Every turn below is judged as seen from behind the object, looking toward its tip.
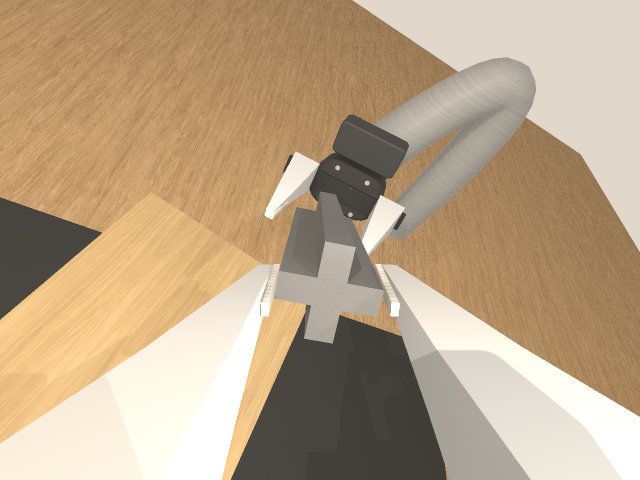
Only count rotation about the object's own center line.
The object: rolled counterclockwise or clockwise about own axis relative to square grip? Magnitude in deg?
12° clockwise
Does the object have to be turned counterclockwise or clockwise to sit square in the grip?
counterclockwise
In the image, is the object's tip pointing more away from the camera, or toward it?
away
